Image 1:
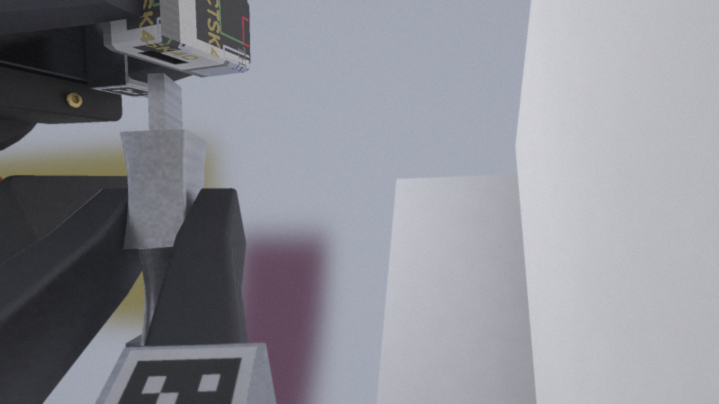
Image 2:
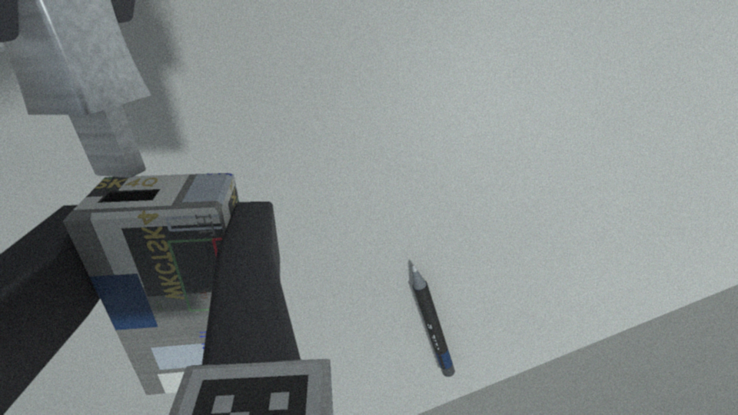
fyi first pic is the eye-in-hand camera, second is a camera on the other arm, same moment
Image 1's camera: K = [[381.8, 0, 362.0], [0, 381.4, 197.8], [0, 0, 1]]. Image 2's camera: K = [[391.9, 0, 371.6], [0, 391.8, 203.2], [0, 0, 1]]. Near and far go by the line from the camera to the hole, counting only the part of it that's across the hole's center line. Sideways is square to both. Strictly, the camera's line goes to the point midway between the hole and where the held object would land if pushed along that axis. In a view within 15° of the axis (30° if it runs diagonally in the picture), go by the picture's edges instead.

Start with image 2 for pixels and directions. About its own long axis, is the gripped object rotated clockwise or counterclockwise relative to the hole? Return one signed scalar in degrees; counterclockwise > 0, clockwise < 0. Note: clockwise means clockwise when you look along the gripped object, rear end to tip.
-24.6

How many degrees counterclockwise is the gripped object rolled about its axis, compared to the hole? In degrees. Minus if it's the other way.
-24.6

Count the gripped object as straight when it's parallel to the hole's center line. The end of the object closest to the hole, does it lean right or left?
It leans right.

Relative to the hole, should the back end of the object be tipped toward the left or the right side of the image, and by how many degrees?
Toward the right side, 2.6 degrees

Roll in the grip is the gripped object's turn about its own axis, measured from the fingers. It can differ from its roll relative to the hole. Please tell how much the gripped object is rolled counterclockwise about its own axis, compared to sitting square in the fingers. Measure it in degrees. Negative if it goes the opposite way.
0.2

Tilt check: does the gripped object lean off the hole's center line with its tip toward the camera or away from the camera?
toward

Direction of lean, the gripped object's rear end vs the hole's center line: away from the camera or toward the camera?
away
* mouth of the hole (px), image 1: [164, 58]
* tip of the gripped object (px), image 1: [165, 80]
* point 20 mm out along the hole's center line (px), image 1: [168, 148]
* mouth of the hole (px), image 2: [129, 195]
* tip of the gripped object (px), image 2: [121, 173]
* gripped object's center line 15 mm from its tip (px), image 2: [87, 91]
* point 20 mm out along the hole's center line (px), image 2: [92, 92]
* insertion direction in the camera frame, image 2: [-0.02, 0.85, 0.53]
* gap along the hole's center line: 4.9 mm
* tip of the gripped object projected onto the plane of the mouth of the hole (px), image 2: [129, 195]
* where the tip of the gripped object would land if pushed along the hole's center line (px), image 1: [164, 58]
